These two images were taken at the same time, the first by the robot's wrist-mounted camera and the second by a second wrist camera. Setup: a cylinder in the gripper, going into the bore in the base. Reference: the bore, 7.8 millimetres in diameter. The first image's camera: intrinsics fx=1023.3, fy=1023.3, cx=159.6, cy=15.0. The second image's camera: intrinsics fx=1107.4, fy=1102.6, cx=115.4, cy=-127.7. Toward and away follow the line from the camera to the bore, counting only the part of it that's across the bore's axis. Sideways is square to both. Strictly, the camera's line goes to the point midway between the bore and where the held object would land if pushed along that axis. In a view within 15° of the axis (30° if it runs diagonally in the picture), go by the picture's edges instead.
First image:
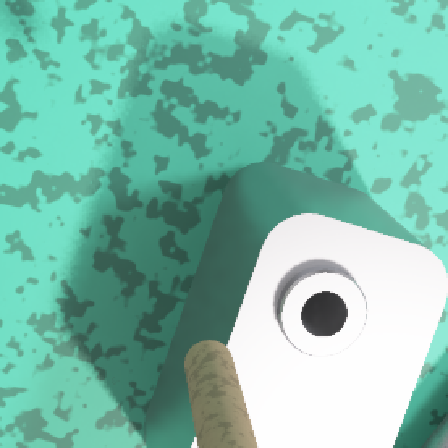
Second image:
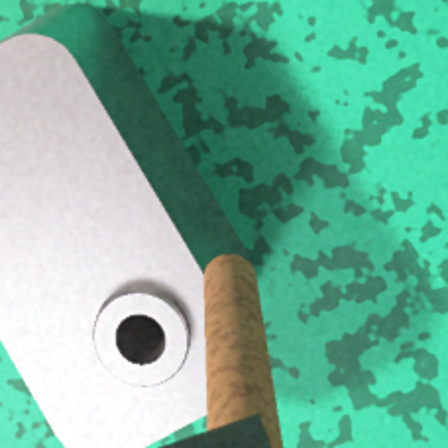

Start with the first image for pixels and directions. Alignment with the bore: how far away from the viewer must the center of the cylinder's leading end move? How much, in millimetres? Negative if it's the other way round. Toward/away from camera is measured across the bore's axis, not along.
10.4

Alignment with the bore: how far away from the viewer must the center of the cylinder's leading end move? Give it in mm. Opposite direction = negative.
10.4

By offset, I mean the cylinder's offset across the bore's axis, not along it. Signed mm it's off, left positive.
18.9 mm

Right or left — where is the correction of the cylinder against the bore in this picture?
Right

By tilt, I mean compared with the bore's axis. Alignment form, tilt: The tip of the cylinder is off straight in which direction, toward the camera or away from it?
The tip is off straight by 4.6° away from the camera.

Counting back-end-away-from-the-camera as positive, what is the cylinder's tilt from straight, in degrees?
-4.6 degrees

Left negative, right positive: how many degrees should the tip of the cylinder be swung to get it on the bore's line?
-2.5°

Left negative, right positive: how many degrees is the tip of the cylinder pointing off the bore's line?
2.5°
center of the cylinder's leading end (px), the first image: [209, 364]
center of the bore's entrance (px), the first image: [324, 314]
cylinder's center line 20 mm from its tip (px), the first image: [223, 428]
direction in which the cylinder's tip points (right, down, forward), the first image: [-0.04, -0.06, 1.00]
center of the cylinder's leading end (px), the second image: [230, 280]
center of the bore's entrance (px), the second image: [140, 339]
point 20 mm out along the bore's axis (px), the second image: [120, 406]
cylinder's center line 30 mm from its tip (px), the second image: [239, 384]
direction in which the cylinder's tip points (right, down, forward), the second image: [0.07, 0.00, 1.00]
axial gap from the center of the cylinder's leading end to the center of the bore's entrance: 16.7 mm
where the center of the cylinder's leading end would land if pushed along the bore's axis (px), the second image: [236, 236]
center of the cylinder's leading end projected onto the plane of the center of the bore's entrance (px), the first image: [191, 317]

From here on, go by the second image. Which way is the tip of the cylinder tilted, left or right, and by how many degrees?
Left, 4.5 degrees

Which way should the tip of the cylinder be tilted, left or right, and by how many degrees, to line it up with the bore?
Right, 4.5 degrees
